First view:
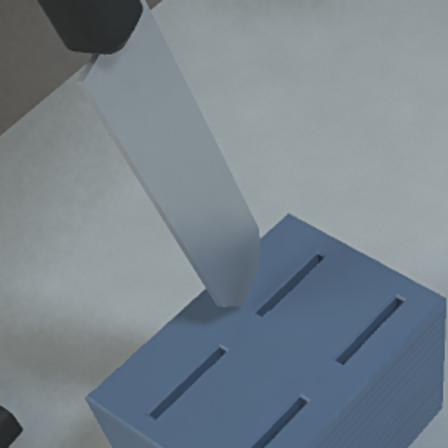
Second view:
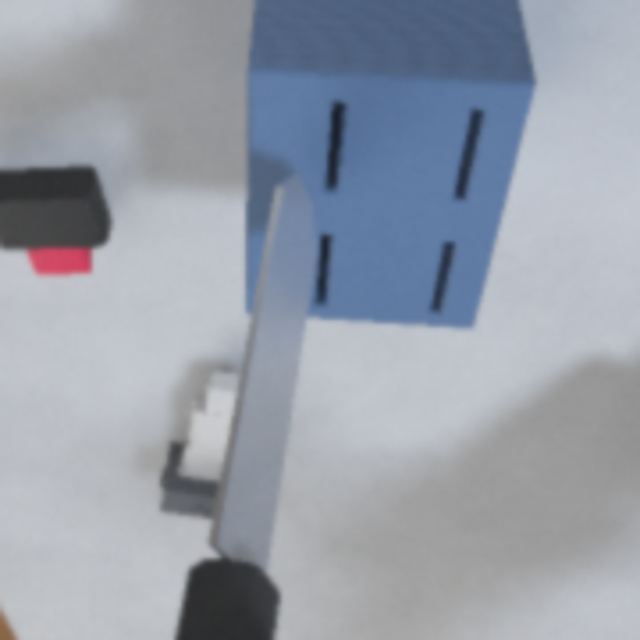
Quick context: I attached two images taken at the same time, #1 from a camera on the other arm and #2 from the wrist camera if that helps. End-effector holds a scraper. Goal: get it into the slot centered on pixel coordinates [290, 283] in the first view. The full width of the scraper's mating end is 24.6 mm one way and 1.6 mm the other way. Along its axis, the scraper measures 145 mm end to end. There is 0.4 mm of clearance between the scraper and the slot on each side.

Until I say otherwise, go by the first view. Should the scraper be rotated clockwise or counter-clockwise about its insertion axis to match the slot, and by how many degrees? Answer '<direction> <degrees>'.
clockwise 17.4
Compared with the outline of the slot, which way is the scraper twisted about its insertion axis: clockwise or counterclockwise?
It's twisted counterclockwise.
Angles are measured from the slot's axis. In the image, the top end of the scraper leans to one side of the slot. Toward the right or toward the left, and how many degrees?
Toward the left, 11.2°
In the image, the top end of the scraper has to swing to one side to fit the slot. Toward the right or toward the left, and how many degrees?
Toward the right, 11.2°
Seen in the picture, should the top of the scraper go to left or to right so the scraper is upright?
right
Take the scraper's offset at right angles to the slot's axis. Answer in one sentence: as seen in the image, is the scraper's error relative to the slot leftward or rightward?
Its error is leftward.
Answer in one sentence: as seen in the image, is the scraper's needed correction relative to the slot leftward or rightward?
Its needed correction is rightward.
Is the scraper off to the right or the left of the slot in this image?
The left
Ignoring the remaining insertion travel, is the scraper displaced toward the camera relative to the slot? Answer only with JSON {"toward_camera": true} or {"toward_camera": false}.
{"toward_camera": true}
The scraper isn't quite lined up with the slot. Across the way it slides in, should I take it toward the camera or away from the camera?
away
